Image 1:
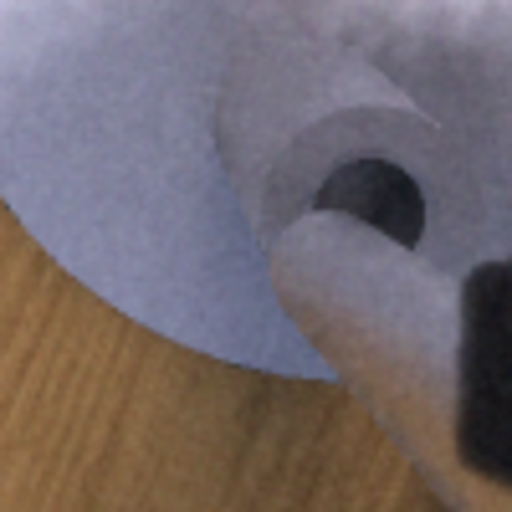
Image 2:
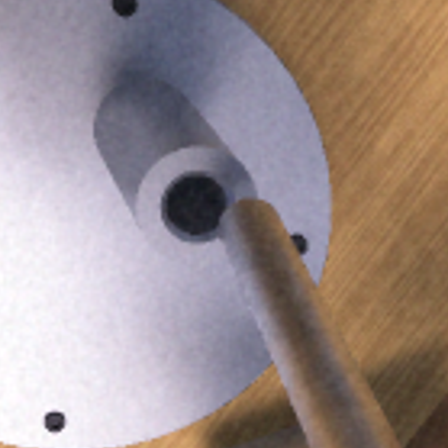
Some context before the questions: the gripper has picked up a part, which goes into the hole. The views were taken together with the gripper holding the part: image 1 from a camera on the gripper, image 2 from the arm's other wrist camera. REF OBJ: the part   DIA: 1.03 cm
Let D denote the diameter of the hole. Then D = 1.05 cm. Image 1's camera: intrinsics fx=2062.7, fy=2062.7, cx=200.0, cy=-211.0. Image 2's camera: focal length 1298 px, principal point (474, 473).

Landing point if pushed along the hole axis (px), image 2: (232, 204)
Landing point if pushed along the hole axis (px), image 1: (310, 238)
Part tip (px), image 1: (329, 271)
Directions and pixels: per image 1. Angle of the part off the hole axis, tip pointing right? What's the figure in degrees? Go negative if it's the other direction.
-0.3
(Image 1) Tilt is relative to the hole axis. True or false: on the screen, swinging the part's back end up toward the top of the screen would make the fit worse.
True
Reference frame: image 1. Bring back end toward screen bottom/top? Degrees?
Toward screen bottom, 6.8°
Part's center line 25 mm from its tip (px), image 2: (284, 300)
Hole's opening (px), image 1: (371, 218)
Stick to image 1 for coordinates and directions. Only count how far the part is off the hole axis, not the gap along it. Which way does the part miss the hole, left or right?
left
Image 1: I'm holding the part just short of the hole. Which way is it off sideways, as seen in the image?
Left.
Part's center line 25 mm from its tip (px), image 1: (379, 316)
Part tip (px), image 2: (249, 227)
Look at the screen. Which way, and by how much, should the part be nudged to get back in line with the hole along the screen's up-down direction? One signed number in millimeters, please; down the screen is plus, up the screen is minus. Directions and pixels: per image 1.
-1.7 mm
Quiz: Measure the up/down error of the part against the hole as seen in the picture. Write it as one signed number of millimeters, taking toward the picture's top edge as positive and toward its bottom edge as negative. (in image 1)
-1.7 mm
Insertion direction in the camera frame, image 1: [-0.08, -0.02, 1.00]
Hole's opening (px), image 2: (198, 207)
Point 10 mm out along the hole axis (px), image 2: (211, 226)
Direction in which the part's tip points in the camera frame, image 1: [-0.08, 0.10, 0.99]
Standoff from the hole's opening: 12.2 mm
